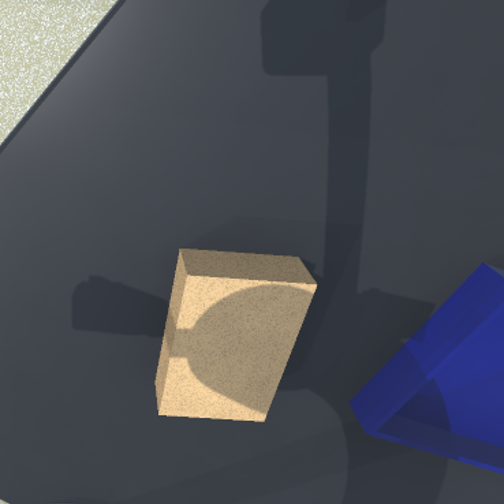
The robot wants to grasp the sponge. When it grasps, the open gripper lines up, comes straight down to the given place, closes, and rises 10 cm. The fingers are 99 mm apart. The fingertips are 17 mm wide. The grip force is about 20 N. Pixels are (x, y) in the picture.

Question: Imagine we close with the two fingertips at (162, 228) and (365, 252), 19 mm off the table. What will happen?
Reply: The fingers miss it, and close on air.
